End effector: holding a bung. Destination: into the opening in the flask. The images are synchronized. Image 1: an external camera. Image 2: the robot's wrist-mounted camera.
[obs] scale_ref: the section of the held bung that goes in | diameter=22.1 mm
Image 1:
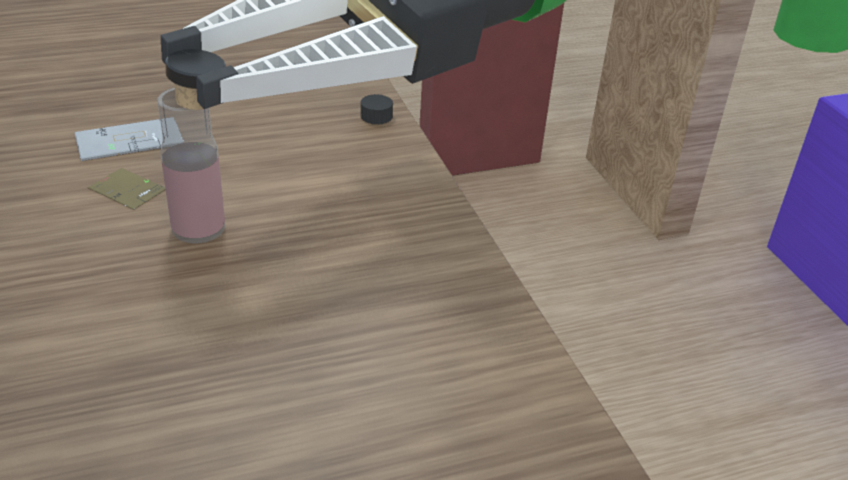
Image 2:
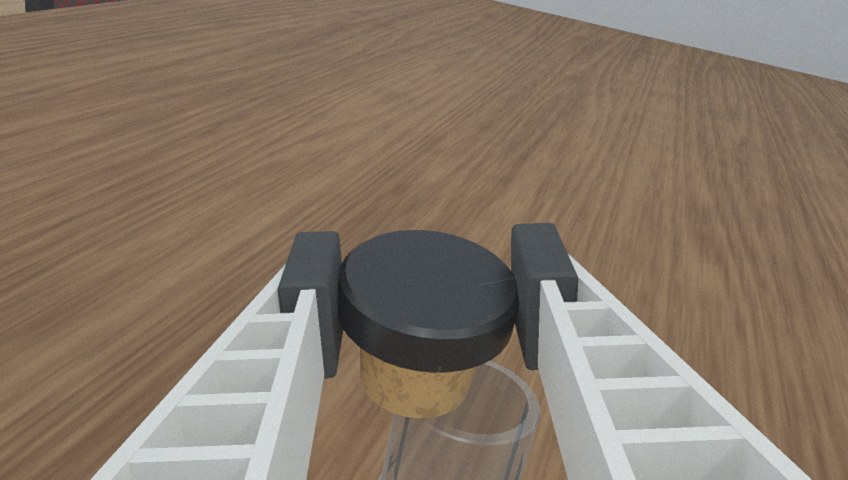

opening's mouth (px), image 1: [182, 98]
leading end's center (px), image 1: [195, 100]
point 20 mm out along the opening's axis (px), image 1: [178, 65]
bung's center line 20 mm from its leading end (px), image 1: [195, 67]
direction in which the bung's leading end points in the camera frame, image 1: [-0.17, 0.80, 0.57]
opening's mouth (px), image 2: [470, 394]
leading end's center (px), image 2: [414, 378]
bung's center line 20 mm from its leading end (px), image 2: [428, 291]
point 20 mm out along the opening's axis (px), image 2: [493, 305]
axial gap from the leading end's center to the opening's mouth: 3.1 mm
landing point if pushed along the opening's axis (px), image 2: [411, 391]
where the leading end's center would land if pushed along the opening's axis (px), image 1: [195, 105]
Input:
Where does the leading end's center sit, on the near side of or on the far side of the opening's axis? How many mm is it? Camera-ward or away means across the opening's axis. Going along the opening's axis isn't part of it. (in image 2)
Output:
near side, 3.6 mm
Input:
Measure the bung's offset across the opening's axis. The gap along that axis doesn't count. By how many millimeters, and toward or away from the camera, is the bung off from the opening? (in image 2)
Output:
3.6 mm toward the camera.
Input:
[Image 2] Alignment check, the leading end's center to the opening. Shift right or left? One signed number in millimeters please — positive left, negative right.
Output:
-10.9
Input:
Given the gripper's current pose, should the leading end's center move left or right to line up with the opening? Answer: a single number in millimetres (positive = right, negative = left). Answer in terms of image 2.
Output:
10.9
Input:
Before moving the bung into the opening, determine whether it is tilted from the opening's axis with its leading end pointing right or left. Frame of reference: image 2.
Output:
right
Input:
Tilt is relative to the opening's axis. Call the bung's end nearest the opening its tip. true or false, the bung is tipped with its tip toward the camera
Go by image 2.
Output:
false
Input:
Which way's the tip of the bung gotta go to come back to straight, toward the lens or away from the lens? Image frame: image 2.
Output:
Toward
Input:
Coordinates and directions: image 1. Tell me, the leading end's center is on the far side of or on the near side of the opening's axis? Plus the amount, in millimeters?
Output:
near side, 9.6 mm
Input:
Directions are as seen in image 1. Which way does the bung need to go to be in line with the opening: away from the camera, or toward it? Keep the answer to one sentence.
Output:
It needs to go away from the camera.
